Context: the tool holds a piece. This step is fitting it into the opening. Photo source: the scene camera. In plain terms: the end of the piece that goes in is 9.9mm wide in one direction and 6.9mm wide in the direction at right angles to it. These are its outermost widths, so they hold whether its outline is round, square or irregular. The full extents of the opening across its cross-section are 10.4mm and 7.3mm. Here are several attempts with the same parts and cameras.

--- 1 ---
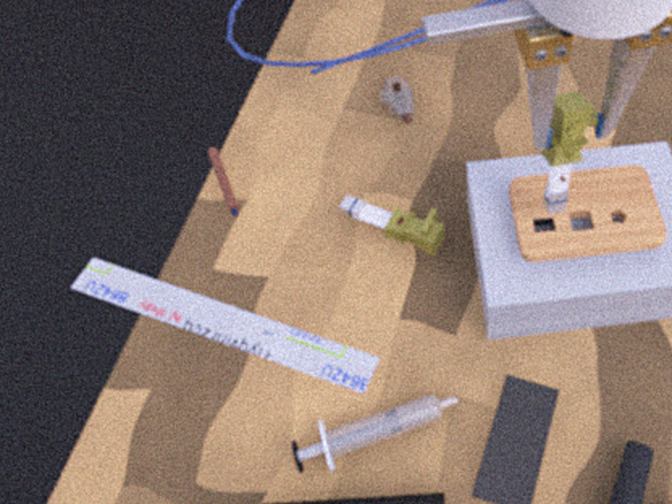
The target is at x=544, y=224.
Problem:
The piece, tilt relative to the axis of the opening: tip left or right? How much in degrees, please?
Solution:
left, 1°
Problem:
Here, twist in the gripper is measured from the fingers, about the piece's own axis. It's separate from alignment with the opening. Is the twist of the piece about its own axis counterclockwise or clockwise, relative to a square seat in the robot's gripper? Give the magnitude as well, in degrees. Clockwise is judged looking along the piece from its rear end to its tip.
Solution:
counterclockwise, 9°
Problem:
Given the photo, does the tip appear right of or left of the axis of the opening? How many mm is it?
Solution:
right, 3.9 mm
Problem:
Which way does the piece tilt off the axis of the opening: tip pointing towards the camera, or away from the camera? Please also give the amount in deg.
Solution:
towards, 17°
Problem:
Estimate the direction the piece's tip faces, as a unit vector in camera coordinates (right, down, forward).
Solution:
[-0.06, 0.79, 0.61]

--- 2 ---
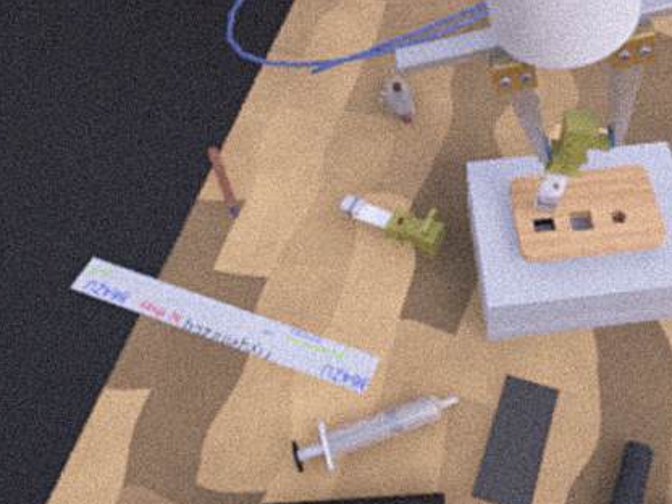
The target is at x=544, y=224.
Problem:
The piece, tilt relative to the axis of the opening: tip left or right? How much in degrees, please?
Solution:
left, 11°
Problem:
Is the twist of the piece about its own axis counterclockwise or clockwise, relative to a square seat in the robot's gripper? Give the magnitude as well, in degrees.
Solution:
clockwise, 7°
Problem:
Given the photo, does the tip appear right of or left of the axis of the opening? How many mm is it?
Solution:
left, 1.4 mm
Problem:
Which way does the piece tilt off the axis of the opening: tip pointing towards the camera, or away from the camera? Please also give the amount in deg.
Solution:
towards, 8°
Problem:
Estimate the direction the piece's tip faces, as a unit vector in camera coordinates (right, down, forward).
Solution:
[-0.20, 0.65, 0.73]

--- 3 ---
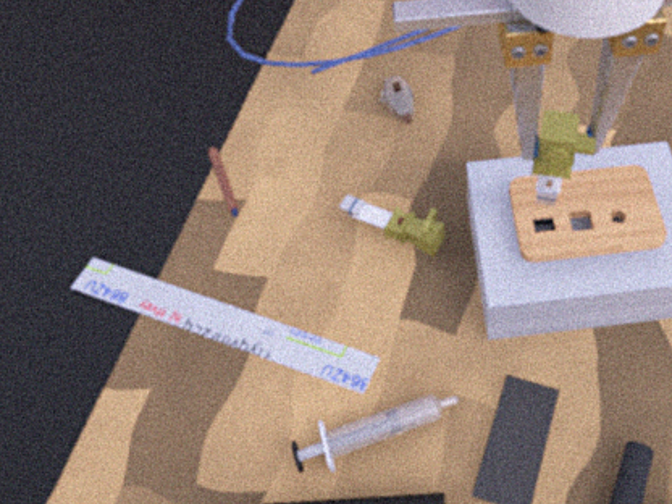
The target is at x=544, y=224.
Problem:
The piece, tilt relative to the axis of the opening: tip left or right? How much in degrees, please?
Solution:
left, 2°
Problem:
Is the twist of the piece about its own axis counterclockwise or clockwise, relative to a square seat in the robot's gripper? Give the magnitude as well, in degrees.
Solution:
clockwise, 16°
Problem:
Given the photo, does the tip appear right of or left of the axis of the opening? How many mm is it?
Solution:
left, 0.9 mm
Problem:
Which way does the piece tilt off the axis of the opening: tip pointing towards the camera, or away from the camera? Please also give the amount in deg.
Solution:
away, 5°
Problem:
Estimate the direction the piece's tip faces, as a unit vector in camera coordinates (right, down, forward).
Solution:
[-0.01, 0.51, 0.86]

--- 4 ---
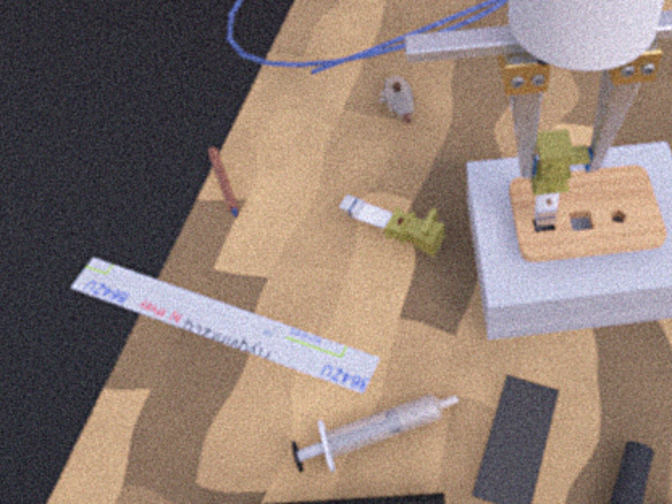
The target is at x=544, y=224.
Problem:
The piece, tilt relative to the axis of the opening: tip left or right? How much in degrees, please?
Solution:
0°
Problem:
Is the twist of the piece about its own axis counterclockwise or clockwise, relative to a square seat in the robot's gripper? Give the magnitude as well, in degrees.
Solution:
0°
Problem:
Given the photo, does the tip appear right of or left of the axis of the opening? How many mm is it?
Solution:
0.0 mm
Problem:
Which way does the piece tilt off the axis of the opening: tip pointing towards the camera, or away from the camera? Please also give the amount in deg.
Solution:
0°
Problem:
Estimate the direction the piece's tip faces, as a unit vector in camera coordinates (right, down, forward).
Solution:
[0.01, 0.59, 0.81]

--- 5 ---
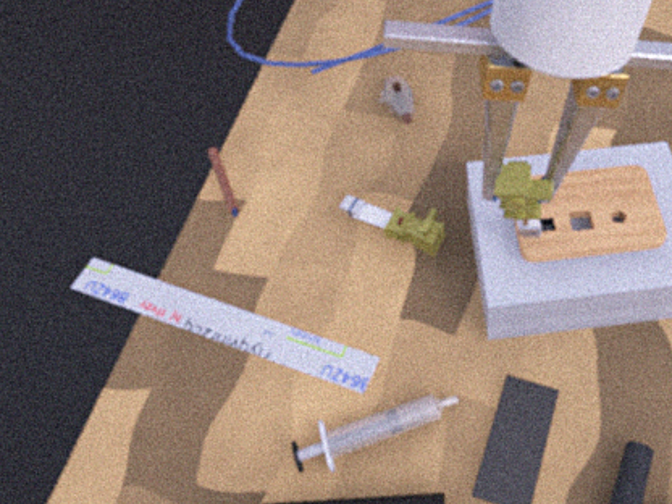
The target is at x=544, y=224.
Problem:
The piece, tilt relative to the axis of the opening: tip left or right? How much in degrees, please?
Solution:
right, 9°
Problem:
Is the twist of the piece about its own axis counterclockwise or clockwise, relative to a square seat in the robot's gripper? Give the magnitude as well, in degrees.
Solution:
clockwise, 8°
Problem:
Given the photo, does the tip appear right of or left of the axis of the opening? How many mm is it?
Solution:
left, 6.1 mm
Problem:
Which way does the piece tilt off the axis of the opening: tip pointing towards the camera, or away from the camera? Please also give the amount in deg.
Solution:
away, 11°
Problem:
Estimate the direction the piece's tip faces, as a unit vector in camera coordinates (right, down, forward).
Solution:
[0.20, 0.44, 0.88]

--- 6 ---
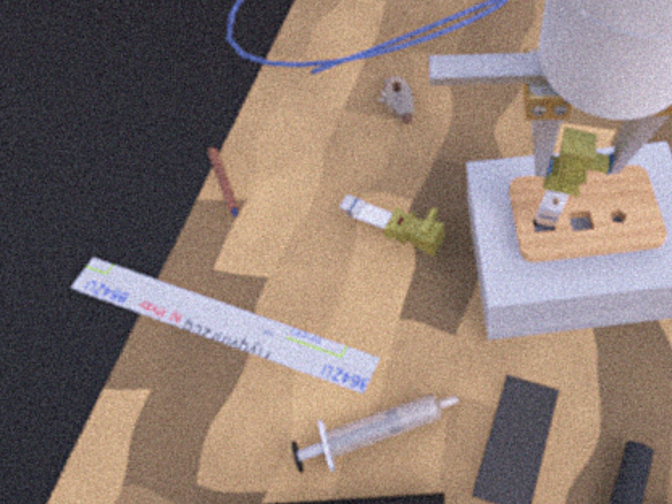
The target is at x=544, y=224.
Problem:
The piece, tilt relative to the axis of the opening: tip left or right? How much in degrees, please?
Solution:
left, 10°
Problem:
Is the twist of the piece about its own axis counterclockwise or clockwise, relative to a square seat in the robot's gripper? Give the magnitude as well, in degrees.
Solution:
clockwise, 11°
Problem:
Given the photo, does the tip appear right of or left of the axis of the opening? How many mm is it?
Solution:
right, 0.5 mm
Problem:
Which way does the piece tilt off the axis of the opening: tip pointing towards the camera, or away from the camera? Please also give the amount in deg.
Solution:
towards, 2°
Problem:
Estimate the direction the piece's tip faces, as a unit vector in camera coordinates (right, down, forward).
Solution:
[-0.16, 0.59, 0.79]

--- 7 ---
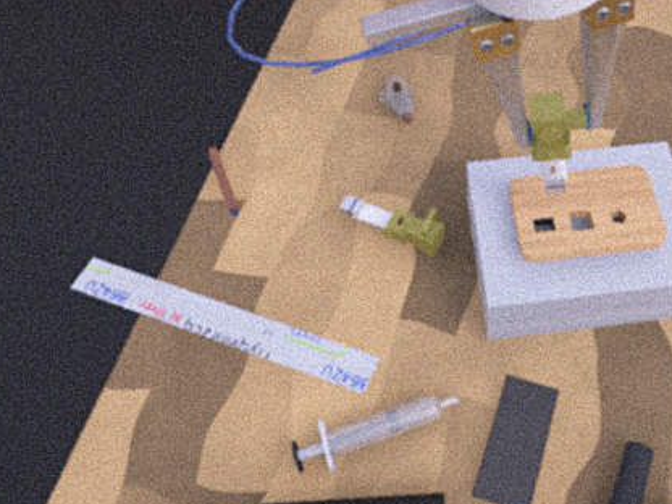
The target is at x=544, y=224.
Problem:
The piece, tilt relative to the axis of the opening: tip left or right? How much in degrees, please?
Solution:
right, 8°
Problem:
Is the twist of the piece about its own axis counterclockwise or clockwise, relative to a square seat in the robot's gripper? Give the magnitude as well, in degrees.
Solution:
clockwise, 14°
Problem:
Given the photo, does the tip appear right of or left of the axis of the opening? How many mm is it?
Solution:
right, 3.6 mm
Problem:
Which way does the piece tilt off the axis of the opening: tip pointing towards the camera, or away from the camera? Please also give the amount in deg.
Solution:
away, 2°
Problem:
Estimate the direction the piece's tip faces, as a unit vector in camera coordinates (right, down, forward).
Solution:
[0.16, 0.57, 0.81]

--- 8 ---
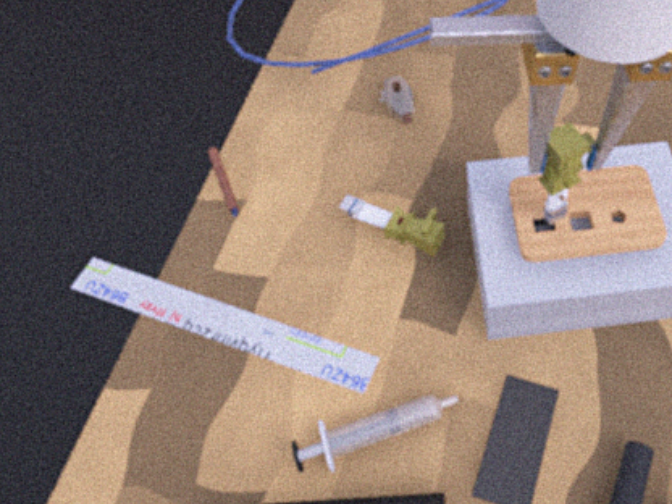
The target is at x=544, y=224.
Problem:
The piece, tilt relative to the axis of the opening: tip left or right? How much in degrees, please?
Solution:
0°
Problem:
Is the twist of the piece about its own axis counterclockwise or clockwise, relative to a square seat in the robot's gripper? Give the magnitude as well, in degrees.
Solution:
counterclockwise, 23°
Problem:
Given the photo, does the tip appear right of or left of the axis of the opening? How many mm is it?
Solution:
right, 4.7 mm
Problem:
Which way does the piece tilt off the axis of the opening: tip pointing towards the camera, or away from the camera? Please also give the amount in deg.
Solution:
0°
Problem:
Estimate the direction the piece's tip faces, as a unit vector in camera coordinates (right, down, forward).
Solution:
[0.01, 0.59, 0.81]
